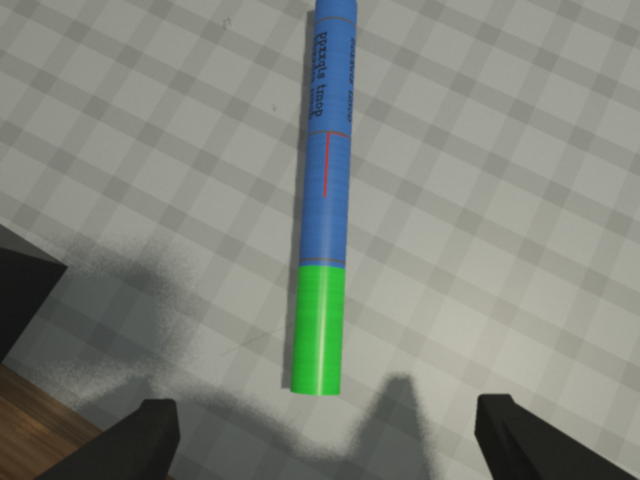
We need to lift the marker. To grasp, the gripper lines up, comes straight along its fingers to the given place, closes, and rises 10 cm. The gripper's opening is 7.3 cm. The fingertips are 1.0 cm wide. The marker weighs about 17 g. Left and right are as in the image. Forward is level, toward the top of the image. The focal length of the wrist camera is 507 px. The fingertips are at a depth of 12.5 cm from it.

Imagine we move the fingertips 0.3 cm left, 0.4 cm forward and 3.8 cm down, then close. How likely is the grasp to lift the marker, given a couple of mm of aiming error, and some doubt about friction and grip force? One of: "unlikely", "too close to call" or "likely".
likely

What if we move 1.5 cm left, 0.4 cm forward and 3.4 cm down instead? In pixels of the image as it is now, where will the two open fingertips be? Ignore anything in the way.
(161, 390) and (393, 386)

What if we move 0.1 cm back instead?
(178, 424) and (475, 419)
